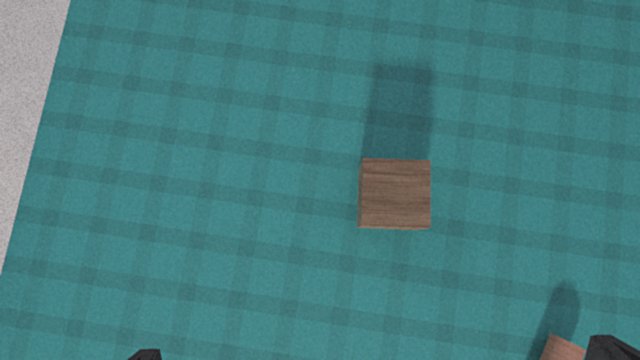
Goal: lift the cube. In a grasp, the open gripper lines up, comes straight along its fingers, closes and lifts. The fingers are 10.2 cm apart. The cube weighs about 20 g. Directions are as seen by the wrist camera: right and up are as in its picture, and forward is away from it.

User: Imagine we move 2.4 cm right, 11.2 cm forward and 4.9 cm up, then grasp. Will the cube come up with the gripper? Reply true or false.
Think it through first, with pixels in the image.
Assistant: Open fingertips: (291, 172) and (492, 164)
Their height above the table: 1.9 cm
Way in: clear.
The fingers overlap it by 1.8 cm from their tips.
Width at the pads: 3.2 cm
Once gripped, the pads press on it head-on.
Weight: about 20 g
Center of mass: (391, 196)
The pads can hold that.
Answer: true

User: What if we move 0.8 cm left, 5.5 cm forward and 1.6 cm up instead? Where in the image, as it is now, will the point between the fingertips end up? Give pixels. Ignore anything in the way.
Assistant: (332, 253)

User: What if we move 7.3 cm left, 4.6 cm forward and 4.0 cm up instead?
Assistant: (150, 188)
